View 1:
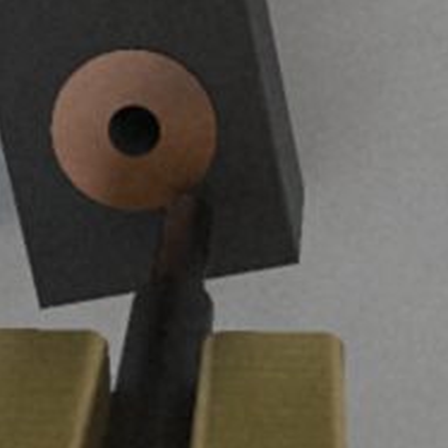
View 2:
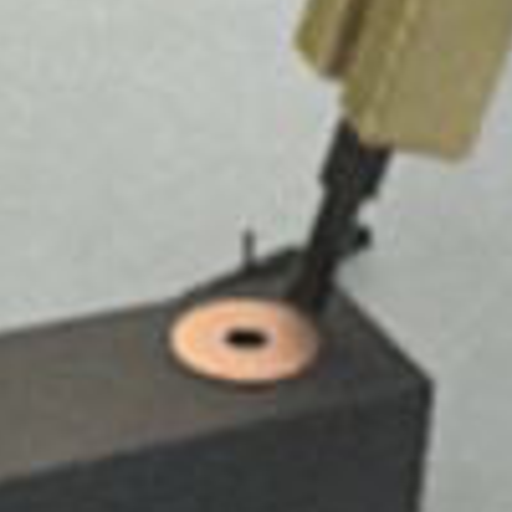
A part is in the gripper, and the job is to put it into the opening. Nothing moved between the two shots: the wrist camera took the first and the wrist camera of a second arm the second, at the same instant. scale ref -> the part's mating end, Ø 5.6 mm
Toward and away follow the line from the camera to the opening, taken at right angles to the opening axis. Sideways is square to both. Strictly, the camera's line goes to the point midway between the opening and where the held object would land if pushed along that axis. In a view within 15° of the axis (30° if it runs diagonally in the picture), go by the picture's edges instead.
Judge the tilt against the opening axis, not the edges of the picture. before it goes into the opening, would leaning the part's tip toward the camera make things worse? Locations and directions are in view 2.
yes
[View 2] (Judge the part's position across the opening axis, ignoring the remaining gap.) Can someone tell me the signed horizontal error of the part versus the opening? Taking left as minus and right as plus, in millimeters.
+7 mm
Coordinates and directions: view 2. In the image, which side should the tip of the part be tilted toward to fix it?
Right
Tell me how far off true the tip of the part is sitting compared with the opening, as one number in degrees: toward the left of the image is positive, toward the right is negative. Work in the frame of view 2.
15°
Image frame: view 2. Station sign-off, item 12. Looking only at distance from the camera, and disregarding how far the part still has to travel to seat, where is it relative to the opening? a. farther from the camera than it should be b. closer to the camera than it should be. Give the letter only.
a
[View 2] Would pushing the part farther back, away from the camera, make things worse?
Yes
